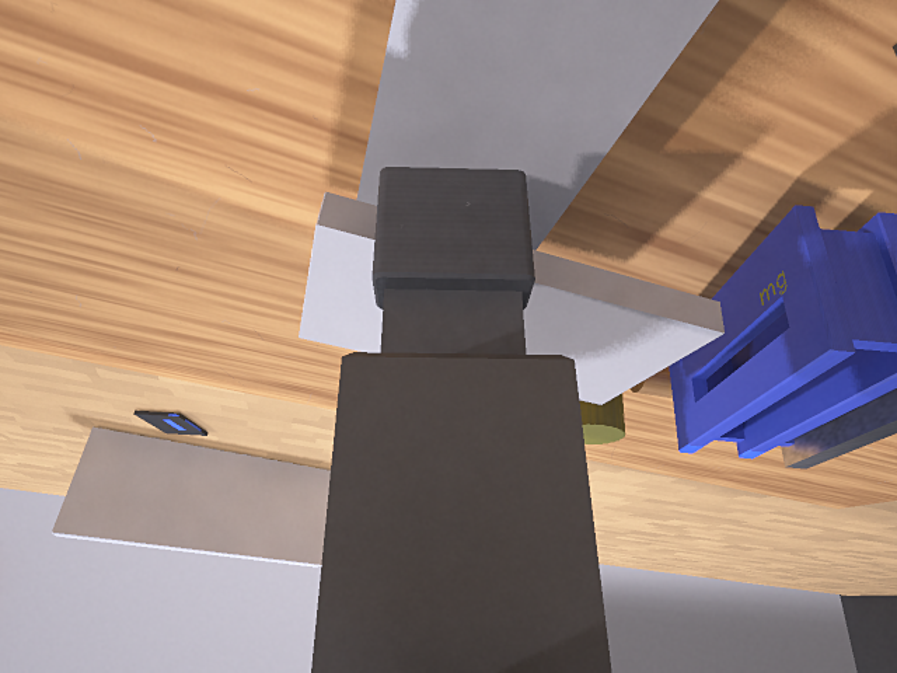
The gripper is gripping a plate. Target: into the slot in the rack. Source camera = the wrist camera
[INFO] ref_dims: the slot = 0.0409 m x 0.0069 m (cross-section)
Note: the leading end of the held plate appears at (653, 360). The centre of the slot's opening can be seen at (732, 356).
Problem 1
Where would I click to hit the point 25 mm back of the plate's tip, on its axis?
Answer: (544, 333)
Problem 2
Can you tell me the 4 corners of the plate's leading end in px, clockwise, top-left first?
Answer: (601, 380), (720, 302), (725, 333), (602, 405)
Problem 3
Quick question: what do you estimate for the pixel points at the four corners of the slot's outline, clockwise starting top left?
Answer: (691, 378), (782, 295), (789, 327), (695, 403)
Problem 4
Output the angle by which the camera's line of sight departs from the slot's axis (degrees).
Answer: 63
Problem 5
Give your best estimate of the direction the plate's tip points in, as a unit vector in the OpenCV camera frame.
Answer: [0.95, 0.23, 0.21]
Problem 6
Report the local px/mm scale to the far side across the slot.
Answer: 2.3
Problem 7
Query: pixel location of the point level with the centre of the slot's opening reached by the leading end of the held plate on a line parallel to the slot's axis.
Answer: (749, 369)
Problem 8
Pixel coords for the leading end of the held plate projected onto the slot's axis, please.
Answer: (642, 348)
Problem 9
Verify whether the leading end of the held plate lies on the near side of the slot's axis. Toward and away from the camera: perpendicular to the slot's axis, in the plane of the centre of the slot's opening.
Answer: Yes
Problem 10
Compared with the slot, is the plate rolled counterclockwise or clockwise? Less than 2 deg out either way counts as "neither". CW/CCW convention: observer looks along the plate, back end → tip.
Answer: neither
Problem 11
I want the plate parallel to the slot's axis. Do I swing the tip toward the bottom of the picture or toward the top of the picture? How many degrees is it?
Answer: 8 deg up
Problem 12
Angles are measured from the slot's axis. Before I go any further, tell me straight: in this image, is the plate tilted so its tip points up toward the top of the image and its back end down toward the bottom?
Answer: No
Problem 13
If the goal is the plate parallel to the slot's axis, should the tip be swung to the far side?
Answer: No
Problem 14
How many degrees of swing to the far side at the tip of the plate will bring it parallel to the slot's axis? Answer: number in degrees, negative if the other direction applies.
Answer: -13
